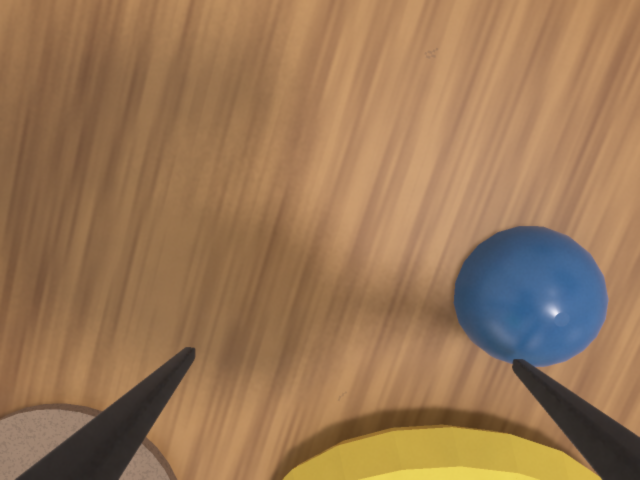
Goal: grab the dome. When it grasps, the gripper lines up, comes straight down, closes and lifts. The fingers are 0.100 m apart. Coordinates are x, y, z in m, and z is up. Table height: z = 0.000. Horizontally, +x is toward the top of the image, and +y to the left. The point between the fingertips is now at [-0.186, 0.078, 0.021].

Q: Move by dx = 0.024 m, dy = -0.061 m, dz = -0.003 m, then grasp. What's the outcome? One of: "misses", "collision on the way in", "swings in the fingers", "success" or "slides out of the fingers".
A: slides out of the fingers
